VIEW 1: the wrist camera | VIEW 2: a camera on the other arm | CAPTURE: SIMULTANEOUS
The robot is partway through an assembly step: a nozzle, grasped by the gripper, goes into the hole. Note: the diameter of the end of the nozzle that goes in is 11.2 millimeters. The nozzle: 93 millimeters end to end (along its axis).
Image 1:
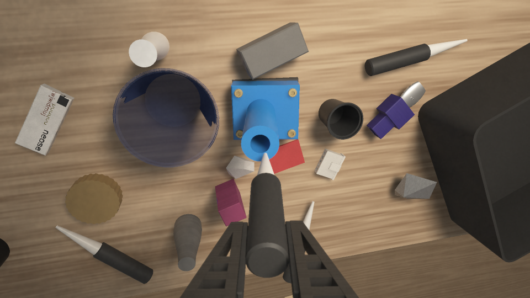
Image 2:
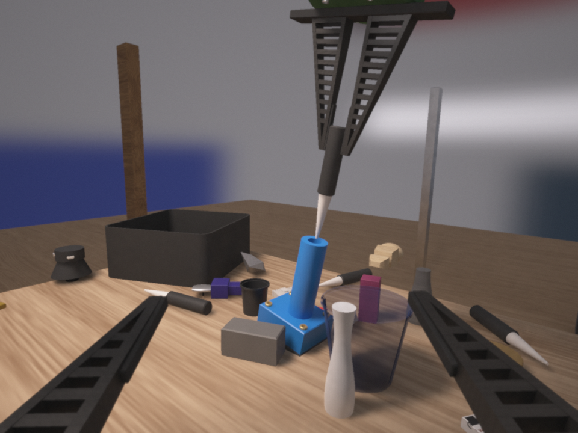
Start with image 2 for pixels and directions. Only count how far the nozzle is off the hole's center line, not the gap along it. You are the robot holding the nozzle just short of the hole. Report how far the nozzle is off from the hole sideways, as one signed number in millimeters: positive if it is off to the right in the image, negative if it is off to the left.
+1 mm
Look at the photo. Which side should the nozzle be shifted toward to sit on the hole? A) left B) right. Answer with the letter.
A
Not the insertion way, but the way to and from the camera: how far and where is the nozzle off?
7 mm too far from the camera
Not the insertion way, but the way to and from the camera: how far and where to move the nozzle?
7 mm closer to the camera
